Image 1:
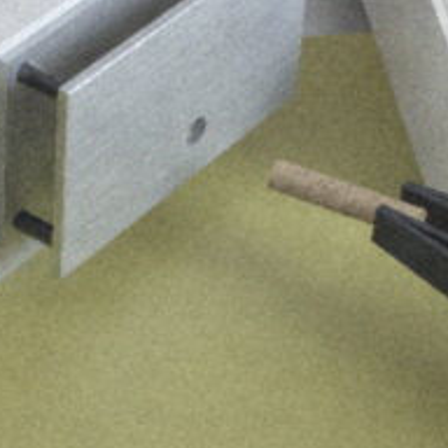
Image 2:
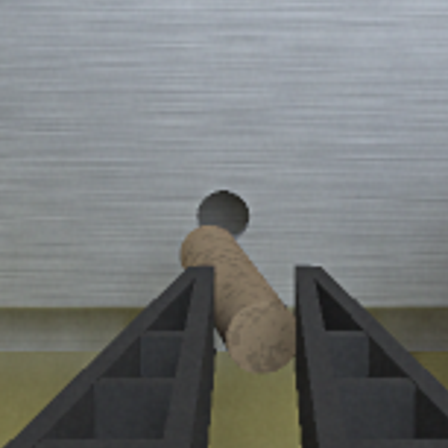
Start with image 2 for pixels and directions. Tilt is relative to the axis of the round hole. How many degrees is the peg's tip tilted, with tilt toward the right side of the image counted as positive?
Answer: -10°
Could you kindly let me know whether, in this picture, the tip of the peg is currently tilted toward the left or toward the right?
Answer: The tip is tilted toward the left.
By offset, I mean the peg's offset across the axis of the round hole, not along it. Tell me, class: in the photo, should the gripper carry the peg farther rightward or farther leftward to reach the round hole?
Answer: It should carry it farther rightward.
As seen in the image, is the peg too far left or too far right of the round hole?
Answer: Too far left
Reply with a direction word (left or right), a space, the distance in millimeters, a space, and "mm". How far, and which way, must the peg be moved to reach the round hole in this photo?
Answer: right 1 mm
